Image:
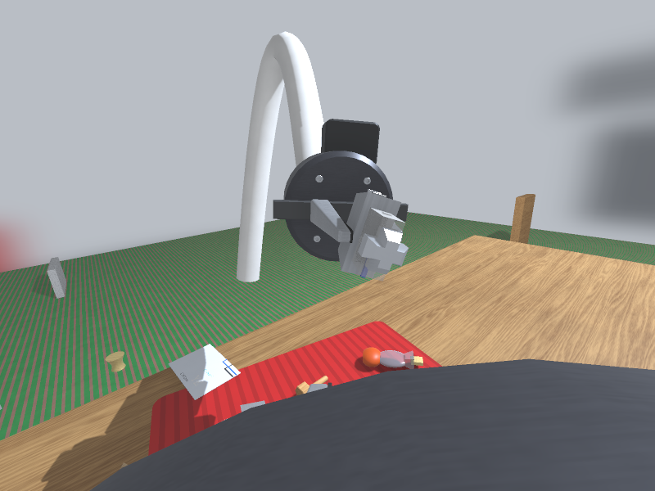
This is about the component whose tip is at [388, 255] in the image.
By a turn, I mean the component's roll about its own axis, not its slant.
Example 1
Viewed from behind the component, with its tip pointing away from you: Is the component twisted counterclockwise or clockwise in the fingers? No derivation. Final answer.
Counterclockwise
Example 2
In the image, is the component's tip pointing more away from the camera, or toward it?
Toward
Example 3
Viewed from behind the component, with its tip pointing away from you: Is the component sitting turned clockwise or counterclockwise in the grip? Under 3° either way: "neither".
Counterclockwise
